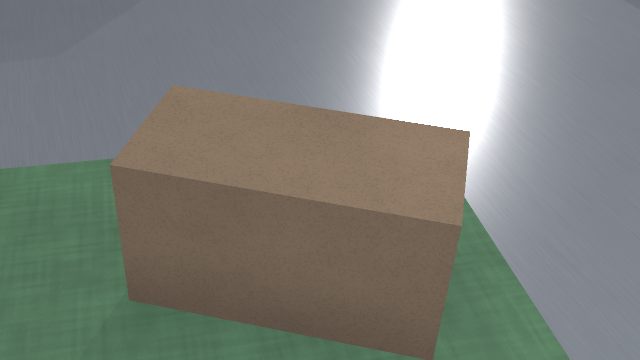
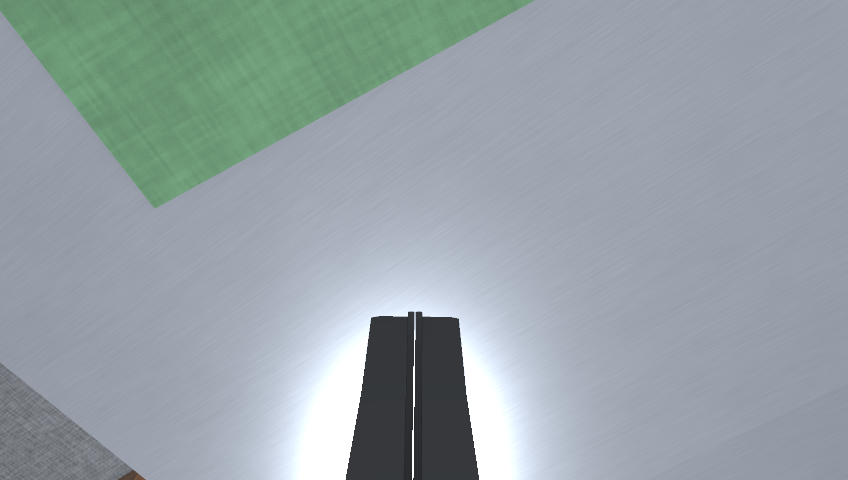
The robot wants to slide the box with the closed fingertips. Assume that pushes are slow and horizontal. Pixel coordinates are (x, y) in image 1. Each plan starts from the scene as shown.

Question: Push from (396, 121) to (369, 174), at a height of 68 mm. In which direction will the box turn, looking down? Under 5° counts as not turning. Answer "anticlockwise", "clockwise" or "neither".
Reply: clockwise

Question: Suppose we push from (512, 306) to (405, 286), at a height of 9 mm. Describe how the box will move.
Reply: It slides along with almost no turn.

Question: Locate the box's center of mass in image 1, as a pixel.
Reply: (296, 217)

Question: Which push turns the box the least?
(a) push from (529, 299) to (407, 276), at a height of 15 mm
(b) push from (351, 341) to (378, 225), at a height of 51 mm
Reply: (a)

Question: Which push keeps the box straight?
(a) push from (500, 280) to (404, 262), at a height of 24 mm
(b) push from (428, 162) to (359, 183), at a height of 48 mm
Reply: (a)
